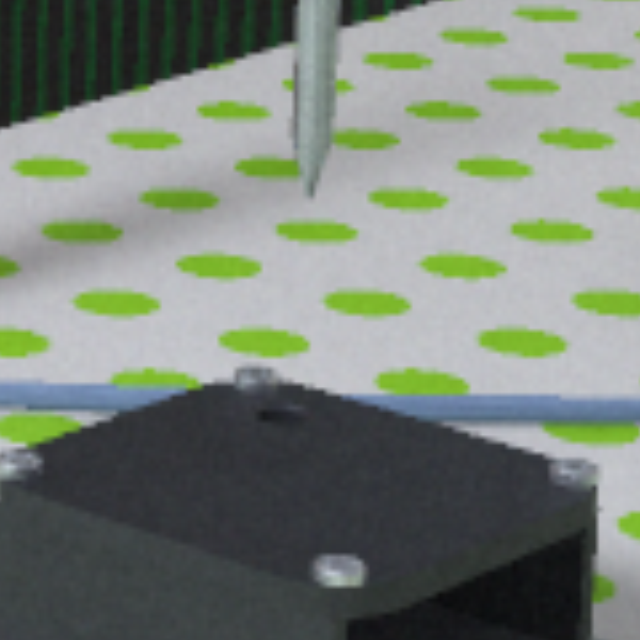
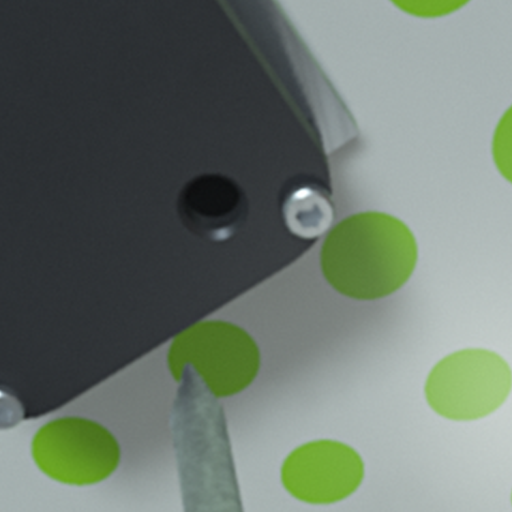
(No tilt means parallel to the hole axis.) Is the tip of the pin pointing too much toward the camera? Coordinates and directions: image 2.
Yes
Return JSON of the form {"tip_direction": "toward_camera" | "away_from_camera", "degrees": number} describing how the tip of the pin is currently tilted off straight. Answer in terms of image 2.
{"tip_direction": "toward_camera", "degrees": 2}
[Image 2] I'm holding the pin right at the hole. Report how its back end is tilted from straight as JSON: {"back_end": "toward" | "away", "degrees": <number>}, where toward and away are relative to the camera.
{"back_end": "away", "degrees": 2}
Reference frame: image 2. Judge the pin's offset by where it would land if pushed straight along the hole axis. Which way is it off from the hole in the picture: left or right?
Left
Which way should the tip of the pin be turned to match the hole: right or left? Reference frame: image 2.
Right
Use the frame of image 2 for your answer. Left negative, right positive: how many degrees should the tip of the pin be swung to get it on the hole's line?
6°
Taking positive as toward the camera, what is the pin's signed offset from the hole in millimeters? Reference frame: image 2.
-1.5 mm
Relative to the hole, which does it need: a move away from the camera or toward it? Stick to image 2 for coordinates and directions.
toward
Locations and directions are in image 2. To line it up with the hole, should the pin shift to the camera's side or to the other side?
the camera's side
